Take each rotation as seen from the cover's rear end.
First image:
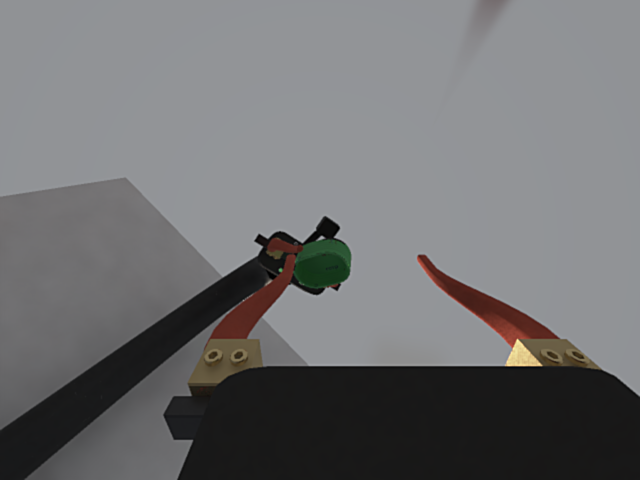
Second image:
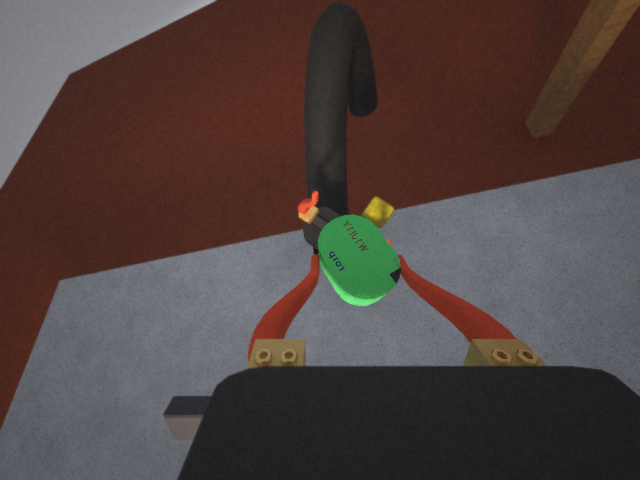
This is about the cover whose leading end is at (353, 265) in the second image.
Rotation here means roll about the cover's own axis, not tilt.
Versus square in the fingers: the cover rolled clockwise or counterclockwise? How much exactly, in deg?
30° counterclockwise
